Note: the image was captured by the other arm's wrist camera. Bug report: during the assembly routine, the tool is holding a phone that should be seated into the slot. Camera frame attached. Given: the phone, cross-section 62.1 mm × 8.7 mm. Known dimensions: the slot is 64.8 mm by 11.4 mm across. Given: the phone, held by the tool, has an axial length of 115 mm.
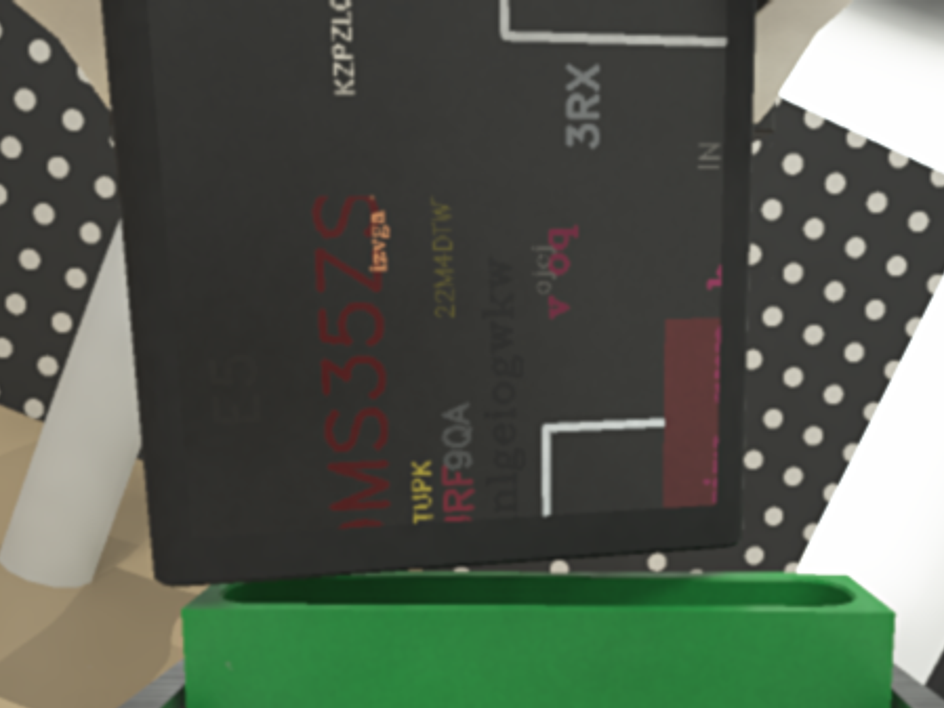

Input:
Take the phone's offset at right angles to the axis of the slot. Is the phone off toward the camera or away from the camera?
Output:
away from the camera
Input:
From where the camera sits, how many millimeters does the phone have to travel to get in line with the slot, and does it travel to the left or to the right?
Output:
8 mm, to the right
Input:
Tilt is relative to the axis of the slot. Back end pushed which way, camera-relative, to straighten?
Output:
Away from the camera.
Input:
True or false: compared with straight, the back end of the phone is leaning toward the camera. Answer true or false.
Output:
true
